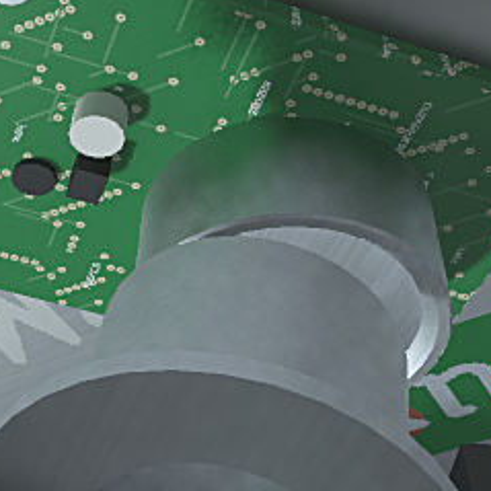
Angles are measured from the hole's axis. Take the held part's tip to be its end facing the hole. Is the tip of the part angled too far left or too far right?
Too far right
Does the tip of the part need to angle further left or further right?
Further left
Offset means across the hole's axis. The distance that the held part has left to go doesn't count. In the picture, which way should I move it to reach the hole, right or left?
right
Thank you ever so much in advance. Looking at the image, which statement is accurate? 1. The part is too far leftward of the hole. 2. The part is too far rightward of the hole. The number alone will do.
1
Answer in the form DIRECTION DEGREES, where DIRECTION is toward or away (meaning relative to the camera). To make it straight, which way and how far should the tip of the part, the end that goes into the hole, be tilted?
toward 10
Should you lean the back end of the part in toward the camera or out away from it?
away
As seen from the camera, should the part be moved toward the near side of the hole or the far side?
far
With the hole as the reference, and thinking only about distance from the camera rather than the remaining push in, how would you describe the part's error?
Closer to the camera than the target
